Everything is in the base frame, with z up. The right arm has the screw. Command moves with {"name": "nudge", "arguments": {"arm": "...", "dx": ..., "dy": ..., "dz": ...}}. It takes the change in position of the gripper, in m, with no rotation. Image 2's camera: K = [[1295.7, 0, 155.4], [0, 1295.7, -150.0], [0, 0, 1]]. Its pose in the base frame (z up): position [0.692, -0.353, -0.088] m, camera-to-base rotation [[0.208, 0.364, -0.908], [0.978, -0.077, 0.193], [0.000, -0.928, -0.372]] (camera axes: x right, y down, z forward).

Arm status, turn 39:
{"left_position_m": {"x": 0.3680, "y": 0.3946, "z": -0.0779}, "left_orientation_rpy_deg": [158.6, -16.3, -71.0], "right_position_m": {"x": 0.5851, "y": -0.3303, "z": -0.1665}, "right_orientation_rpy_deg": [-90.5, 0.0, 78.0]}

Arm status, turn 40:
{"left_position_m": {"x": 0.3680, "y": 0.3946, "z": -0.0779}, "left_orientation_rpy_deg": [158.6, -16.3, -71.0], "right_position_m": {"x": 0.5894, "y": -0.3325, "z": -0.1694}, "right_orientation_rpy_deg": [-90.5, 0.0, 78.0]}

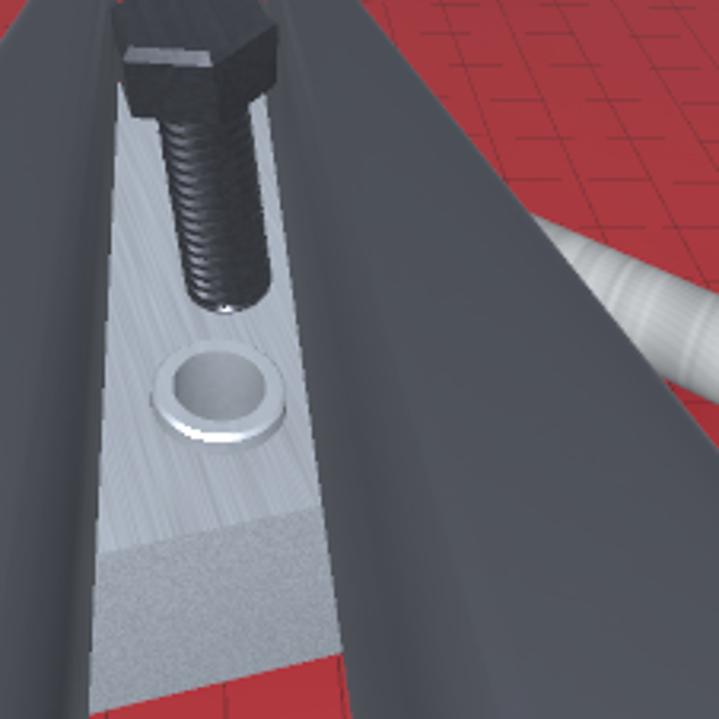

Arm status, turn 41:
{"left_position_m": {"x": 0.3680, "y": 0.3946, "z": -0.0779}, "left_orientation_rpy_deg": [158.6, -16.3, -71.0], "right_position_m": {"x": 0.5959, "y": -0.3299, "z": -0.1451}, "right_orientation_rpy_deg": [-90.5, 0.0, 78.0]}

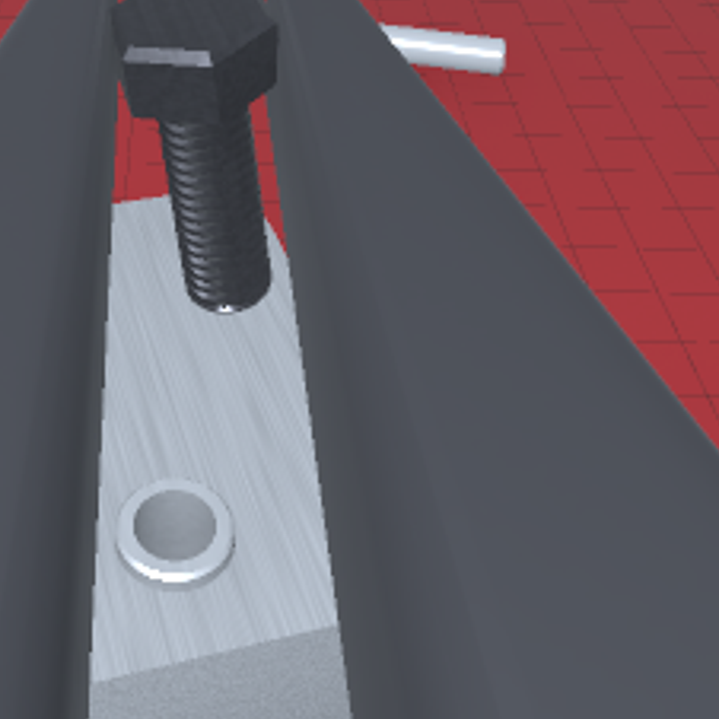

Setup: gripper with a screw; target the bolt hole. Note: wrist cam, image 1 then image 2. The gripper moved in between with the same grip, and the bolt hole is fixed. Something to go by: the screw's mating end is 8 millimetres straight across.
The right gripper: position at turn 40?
{"x": 0.5894, "y": -0.3325, "z": -0.1694}
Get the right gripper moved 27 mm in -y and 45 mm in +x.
{"name": "nudge", "arguments": {"arm": "right", "dx": 0.0450, "dy": -0.0270, "dz": 0.0000}}
